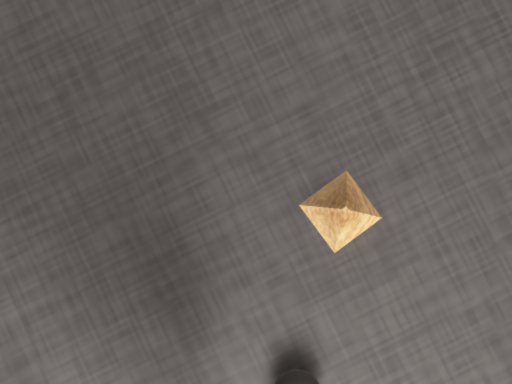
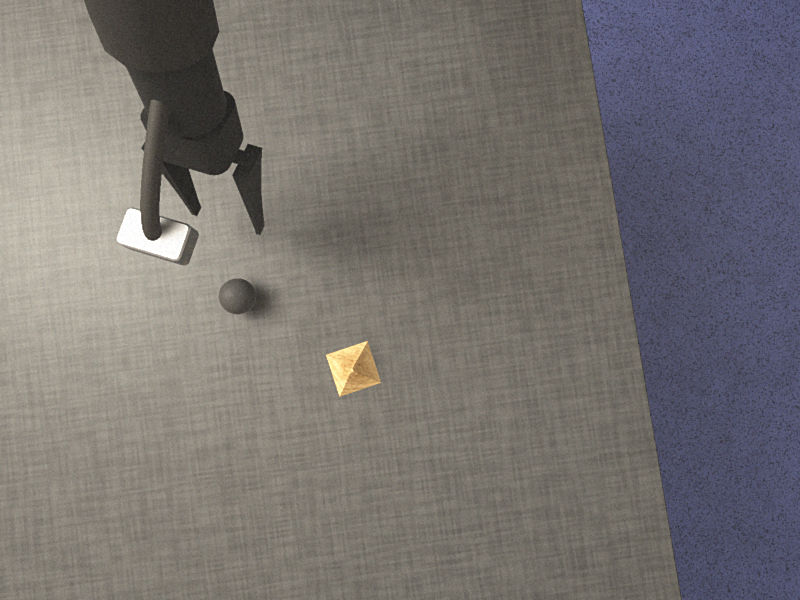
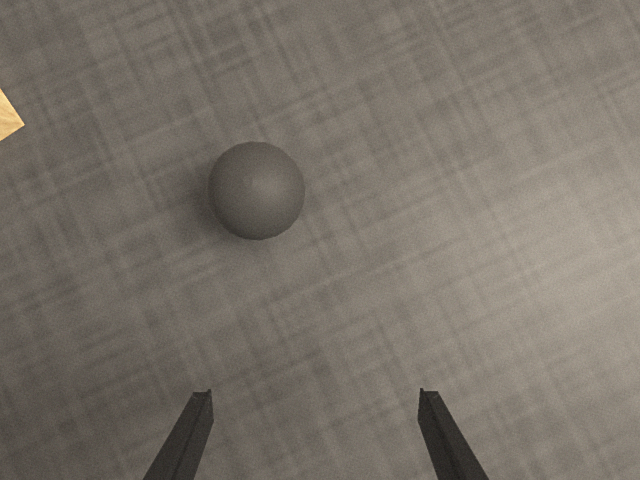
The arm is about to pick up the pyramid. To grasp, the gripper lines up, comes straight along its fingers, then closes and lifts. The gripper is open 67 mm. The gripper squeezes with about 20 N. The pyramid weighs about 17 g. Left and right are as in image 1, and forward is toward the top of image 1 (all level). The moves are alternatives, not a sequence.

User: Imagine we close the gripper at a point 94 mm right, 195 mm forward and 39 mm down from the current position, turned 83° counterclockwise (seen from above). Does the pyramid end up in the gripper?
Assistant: No.

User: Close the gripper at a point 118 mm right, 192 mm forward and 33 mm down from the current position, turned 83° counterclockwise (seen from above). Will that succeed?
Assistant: No.

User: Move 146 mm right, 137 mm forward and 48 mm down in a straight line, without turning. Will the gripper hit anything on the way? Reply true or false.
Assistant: true
